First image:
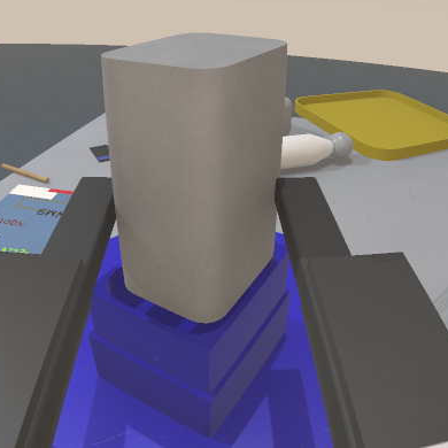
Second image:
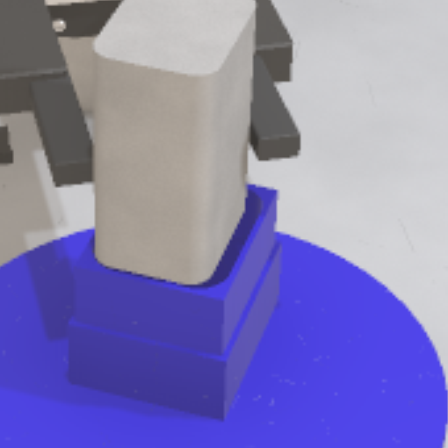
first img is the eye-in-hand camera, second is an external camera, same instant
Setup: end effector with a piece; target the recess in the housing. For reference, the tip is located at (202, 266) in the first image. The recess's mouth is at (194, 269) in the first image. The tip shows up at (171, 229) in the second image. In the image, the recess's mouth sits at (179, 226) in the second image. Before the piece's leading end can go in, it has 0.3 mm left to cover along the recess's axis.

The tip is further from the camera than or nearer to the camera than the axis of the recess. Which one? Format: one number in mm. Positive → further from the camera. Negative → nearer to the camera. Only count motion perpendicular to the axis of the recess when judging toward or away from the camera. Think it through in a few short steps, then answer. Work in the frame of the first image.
The first image: tip at (202, 266), recess at (194, 269)
The second image: tip at (171, 229), recess at (179, 226)
Let g be the gap along the axis, d the offset away from the first image's camera, and s the offset to the right in the first image
s ≈ 2.8 mm
In the first image it looks 0.8 mm out along the axis: 0.78 g + 0.63 d - 0.01 s = 0.8
In the second image it looks -0.8 mm out along the axis: 0.79 g - 0.6 d - 0.16 s = -0.8
Solving: g = 0.3 mm, d = 1.0 mm
Answer: 1.0

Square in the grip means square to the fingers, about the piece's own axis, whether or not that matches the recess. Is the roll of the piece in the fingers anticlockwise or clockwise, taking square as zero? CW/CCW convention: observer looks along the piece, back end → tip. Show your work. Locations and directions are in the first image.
Across its tip, its midline runs from (158, 249) to (250, 284)
Square in the fingers, that would run from (148, 266) to (256, 266)
So it's rolled about 32° clockwise
Answer: Clockwise

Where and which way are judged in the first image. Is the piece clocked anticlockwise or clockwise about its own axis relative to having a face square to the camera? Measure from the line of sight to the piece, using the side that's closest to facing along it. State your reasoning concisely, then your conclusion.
Across its tip, its midline runs from (158, 249) to (250, 284)
Square to the camera, that would run from (148, 266) to (256, 265)
So it's rolled about 33° clockwise
Answer: Clockwise
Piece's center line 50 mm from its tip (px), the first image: (200, 135)
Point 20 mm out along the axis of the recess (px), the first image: (193, 222)
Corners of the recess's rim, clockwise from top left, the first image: (93, 287), (185, 216), (284, 248), (207, 344)
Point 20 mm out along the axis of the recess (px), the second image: (180, 177)
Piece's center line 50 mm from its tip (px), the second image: (174, 100)
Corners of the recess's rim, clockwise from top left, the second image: (142, 164), (270, 192), (219, 295), (82, 263)
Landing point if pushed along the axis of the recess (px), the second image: (171, 229)
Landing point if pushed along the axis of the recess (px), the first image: (202, 267)
